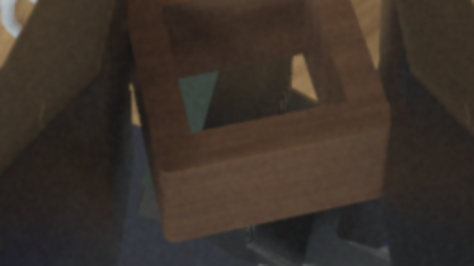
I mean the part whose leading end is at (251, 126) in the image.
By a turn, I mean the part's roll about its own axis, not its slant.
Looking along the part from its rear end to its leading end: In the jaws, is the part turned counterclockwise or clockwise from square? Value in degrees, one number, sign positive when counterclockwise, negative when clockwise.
14
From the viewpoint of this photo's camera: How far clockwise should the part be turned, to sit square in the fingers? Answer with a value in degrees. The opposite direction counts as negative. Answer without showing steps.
14
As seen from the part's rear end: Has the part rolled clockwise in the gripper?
no
